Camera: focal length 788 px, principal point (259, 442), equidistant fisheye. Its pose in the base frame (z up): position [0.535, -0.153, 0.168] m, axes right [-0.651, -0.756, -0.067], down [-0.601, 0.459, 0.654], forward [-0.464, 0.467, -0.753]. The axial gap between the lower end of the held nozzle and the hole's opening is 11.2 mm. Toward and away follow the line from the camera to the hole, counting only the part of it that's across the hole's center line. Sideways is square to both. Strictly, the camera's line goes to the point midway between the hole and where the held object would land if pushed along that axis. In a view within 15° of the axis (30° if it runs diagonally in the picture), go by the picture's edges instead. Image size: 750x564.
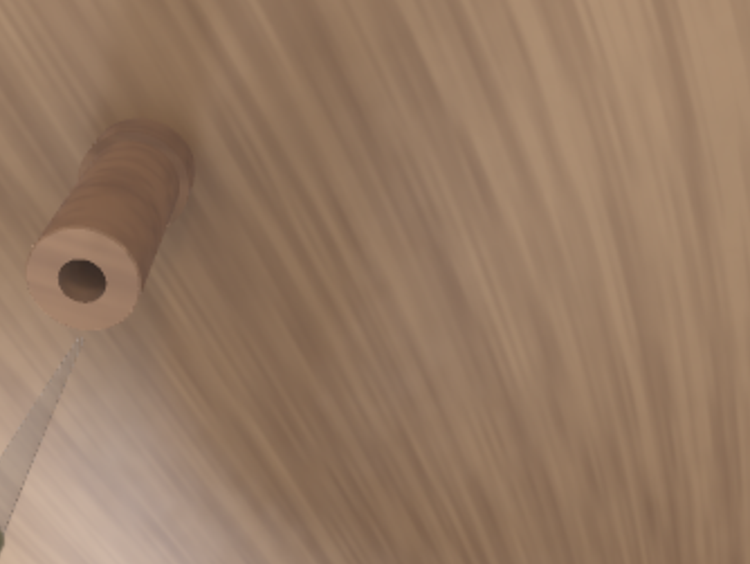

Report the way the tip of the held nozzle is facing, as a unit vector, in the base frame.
[-0.04, -0.05, -1.00]
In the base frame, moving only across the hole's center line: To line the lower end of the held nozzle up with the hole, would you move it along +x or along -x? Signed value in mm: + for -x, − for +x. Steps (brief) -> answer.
Move right ≈ -4.1 mm, along [-0.94, -0.35, 0.00]
Move to the far side ≈ -3.1 mm, along [-0.35, 0.94, 0.00]
x: -4.1 × -0.94 + -3.1 × -0.35 = 4.9 mm
=> -4.9
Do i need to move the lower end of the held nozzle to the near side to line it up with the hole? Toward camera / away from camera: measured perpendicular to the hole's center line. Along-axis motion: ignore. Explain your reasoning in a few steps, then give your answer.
Tip at (80, 340), hole at (81, 281)
Gap along the axis ≈ 11.2 mm
Pushed straight in, it lands at (96, 304)
Its miss has a component of 15.0 px to the far side
Scale that way ≈ 4.8 px/mm
Offset = 15.0 / 4.8 = 3.1 mm
=> Yes
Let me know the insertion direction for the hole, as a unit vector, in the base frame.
[0.00, 0.00, -1.00]
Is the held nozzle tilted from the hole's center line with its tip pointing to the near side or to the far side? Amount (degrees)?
2° to the near side
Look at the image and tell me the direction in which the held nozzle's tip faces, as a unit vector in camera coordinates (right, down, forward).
[0.13, -0.65, 0.75]
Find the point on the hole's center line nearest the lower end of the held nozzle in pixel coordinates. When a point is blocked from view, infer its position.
(64, 315)
